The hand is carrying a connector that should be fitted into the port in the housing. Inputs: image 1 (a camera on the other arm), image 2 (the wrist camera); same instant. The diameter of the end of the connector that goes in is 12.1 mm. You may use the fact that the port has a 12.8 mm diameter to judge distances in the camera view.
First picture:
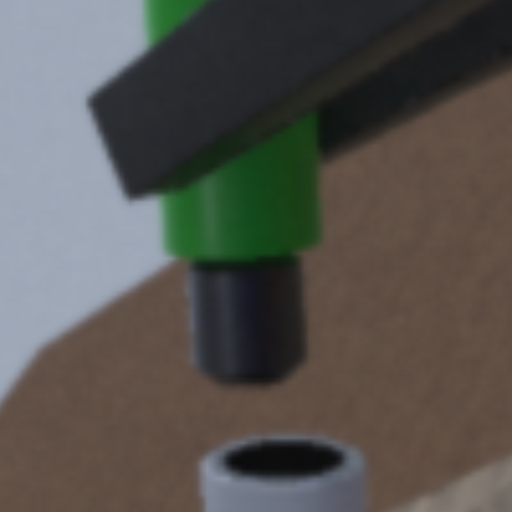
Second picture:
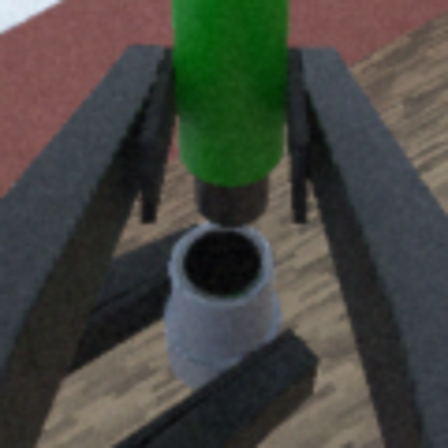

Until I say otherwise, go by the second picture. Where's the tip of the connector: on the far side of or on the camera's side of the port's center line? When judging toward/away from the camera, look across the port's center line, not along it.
far side
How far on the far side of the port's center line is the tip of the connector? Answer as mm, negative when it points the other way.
5.4
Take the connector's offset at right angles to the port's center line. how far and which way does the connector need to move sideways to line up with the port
1.8 mm left
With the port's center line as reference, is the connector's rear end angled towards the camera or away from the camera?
away
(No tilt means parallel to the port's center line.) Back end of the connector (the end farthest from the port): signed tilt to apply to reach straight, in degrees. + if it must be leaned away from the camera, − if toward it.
-3°
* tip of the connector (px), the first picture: (252,377)
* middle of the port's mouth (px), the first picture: (284,459)
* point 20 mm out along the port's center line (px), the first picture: (280,269)
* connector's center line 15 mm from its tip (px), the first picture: (242,235)
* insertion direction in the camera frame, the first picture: [0.00, 0.97, 0.26]
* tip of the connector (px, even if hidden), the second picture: (232,205)
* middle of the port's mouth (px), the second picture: (222,261)
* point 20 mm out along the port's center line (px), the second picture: (220,183)
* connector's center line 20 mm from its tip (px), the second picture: (231,117)
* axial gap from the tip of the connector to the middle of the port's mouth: 7.5 mm
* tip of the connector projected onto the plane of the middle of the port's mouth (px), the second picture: (232,234)
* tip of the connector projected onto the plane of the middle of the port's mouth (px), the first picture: (253,445)
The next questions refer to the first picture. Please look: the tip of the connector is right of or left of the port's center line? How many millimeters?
3.1 mm left
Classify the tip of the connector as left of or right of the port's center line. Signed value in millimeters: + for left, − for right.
3.1
